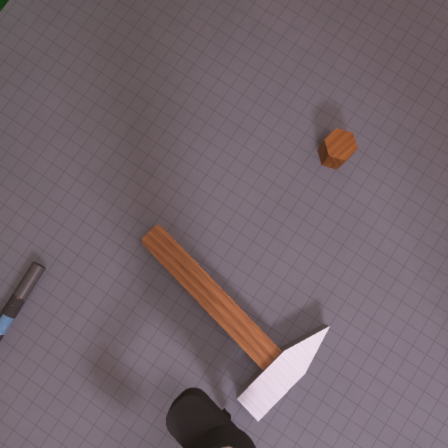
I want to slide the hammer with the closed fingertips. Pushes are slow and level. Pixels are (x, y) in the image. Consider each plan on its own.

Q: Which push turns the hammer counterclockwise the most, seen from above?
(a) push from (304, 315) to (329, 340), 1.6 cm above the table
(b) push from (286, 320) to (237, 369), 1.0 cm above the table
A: (b)
